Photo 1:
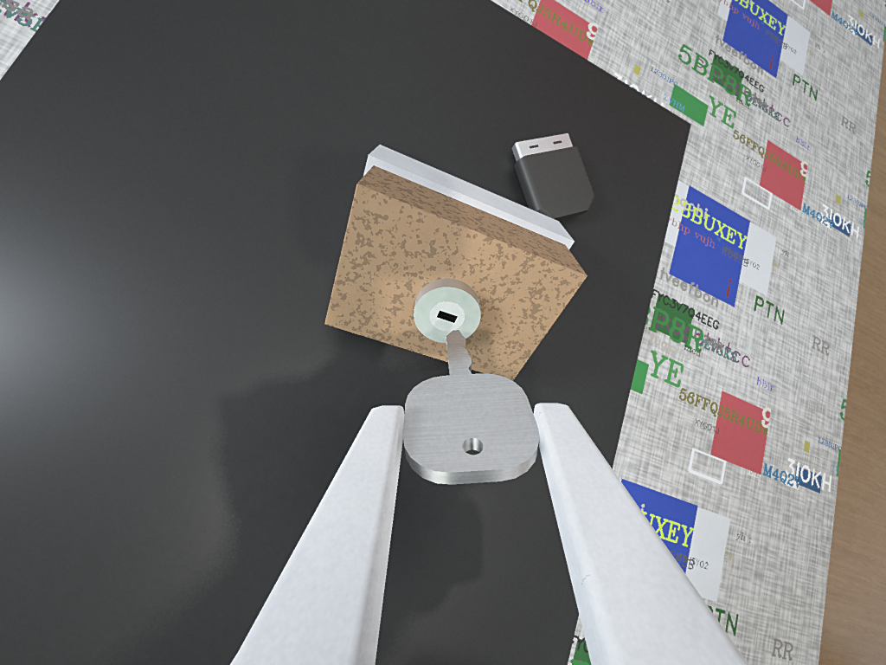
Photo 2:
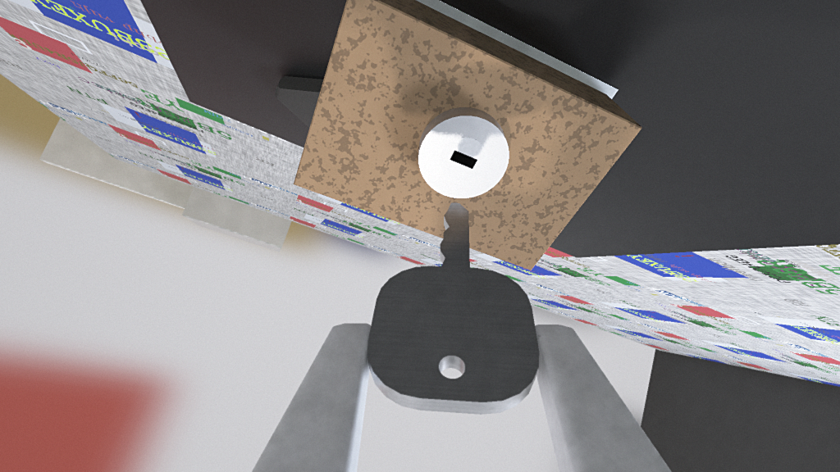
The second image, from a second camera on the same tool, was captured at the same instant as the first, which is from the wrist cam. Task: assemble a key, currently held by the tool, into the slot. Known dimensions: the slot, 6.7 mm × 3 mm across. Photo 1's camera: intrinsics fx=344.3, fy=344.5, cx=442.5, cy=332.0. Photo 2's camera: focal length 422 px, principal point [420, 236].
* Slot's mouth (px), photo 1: [447, 316]
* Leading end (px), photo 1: [456, 333]
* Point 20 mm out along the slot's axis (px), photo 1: [446, 353]
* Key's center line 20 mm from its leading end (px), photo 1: [462, 375]
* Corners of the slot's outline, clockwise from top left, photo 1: [439, 310], [457, 316], [454, 322], [436, 317]
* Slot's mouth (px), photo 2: [463, 159]
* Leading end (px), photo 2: [454, 207]
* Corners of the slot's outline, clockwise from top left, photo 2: [454, 149], [477, 159], [472, 169], [449, 159]
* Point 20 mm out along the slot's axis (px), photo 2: [469, 199]
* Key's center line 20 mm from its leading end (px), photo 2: [453, 267]
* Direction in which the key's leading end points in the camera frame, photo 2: [0.07, -0.64, 0.76]
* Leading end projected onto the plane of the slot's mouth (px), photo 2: [451, 174]
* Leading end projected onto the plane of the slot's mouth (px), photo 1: [455, 305]

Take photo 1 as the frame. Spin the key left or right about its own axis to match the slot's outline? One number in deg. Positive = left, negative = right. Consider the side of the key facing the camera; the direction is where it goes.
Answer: -24

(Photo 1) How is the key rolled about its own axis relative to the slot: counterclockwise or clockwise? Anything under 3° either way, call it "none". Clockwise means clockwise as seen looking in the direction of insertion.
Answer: Counterclockwise

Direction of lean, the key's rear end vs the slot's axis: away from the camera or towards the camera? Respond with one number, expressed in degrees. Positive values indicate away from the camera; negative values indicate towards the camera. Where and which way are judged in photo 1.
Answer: -4

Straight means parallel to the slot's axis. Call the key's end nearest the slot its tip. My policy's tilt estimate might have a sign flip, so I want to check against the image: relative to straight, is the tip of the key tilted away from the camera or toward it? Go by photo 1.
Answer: The tip is tilted away from the camera.

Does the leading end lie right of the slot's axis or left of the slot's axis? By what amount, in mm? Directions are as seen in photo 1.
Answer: 3 mm right

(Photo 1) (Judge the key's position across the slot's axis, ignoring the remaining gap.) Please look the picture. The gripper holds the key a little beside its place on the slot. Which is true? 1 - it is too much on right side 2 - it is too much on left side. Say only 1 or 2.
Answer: 1

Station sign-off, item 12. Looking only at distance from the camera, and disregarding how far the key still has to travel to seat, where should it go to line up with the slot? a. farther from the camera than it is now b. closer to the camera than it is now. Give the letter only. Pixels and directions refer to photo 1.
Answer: a

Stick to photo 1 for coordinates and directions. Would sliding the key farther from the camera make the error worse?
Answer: No

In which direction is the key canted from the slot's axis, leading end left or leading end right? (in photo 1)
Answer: Left

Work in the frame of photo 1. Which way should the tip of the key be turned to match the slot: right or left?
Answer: Right

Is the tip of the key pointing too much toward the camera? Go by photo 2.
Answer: Yes

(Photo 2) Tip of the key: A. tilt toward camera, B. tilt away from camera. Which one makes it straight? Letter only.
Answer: B
